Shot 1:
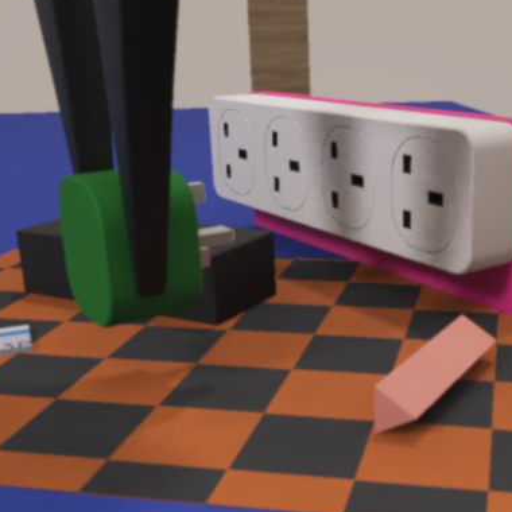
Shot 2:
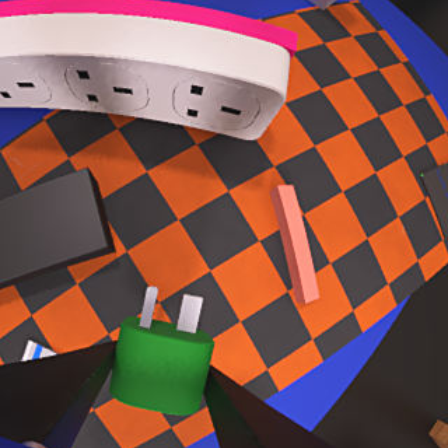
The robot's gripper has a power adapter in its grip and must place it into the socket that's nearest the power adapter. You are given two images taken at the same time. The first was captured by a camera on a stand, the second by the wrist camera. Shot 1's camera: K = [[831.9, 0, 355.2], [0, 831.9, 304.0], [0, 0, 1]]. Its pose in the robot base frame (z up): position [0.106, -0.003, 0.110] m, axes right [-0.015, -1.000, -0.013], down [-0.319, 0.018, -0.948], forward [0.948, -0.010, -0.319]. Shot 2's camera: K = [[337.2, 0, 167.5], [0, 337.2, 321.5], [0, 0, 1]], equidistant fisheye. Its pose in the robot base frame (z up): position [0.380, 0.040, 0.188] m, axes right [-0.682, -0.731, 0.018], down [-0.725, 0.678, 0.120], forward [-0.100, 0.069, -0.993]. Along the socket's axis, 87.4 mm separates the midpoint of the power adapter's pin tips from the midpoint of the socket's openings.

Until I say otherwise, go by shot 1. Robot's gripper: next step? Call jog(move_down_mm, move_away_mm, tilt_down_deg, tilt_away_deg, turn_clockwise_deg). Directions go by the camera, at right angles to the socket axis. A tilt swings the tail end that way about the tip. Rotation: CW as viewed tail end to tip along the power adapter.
jog(-0.1, 0.0, 0, 0, 0)
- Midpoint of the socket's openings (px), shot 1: (422, 195)
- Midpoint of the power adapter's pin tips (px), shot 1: (218, 229)
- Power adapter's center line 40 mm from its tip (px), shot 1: (99, 249)
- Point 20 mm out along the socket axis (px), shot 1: (381, 202)
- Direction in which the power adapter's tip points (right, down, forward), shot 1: [0.81, -0.20, 0.55]
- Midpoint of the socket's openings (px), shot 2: (214, 106)
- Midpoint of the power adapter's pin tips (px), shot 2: (175, 291)
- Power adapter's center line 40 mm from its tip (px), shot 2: (156, 382)
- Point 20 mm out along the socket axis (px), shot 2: (207, 143)
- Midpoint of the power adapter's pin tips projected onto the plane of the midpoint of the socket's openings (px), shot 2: (214, 106)
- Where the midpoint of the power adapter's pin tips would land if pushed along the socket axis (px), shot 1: (422, 195)
